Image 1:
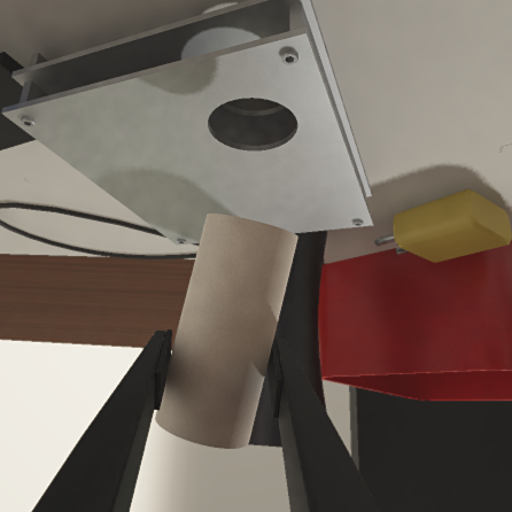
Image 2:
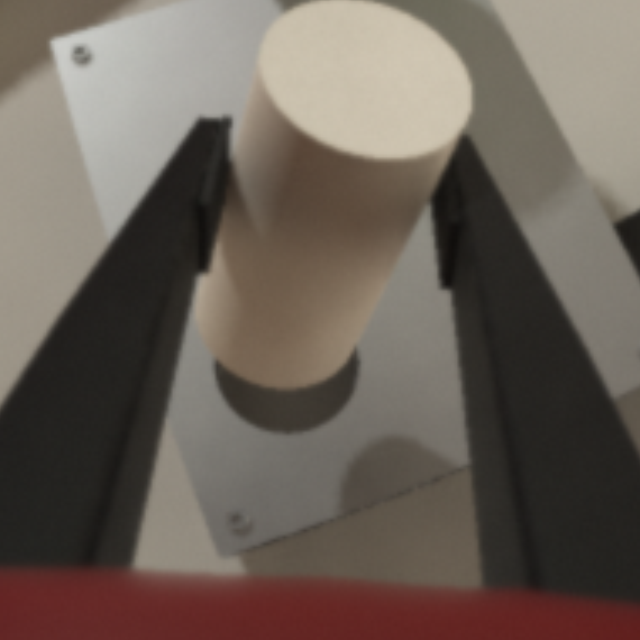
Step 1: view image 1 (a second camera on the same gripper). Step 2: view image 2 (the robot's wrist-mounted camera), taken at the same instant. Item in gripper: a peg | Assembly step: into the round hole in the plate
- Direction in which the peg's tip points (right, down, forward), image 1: [0.24, -0.97, 0.08]

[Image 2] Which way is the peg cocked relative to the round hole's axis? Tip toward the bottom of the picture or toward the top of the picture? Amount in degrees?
Down, 16°

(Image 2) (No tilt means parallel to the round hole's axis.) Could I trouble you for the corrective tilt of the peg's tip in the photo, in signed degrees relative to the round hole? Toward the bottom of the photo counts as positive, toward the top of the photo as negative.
-16°
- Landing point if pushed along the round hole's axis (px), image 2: (279, 359)
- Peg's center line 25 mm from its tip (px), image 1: (230, 314)
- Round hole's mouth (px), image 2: (286, 363)
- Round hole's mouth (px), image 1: (252, 126)

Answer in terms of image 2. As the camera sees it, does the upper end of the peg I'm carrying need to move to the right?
No

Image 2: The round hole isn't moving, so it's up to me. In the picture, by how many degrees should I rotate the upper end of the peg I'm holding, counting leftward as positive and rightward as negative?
11°
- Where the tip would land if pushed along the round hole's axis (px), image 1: (256, 128)
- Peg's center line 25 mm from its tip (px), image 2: (311, 226)
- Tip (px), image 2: (277, 316)
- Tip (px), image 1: (252, 226)
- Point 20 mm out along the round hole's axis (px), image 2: (286, 339)
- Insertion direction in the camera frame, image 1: [0.06, -0.93, 0.37]

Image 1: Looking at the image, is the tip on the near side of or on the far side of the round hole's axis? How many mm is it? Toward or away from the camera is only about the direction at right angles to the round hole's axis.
Far side, 1 mm
